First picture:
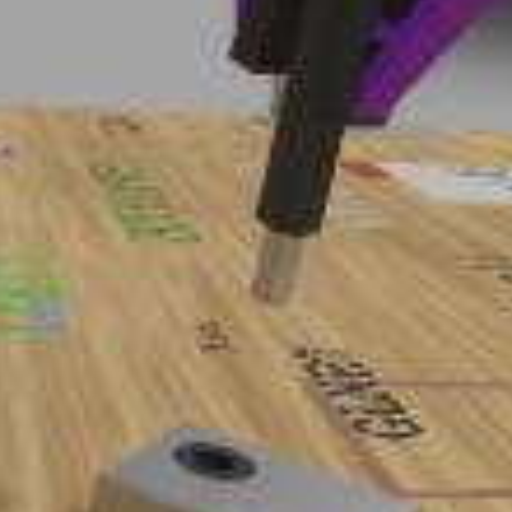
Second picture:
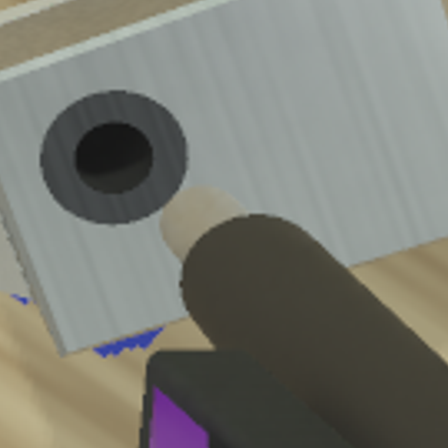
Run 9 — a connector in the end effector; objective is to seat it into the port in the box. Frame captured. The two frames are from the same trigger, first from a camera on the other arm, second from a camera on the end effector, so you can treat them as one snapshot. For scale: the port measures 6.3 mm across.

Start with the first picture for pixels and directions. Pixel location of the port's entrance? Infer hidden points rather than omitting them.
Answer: (214, 461)
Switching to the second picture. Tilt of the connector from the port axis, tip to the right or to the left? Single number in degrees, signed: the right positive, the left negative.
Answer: -2
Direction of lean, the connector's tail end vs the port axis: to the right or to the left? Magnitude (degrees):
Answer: Right, 2°
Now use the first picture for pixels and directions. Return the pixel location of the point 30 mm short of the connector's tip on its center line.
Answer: (320, 82)
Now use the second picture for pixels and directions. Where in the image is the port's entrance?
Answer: (113, 158)
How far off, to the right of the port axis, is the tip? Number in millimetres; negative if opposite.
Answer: 0.2
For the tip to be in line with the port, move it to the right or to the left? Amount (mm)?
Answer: Left, 0.2 mm
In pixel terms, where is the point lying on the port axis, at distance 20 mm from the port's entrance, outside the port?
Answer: (178, 245)
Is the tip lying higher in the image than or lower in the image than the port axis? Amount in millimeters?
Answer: Higher, 3.1 mm
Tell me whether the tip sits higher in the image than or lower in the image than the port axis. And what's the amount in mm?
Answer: Higher, 3.1 mm
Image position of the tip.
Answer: (198, 219)
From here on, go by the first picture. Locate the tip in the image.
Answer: (268, 301)
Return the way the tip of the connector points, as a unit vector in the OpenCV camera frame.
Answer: [-0.18, 0.93, 0.33]
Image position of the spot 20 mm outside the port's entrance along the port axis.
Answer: (245, 325)
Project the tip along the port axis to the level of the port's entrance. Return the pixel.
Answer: (231, 459)
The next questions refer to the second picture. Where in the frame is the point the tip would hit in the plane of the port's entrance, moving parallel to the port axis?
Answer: (118, 122)
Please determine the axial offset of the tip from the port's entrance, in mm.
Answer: 23.2 mm
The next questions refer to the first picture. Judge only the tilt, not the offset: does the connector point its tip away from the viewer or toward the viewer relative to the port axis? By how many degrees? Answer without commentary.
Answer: Away, 1°
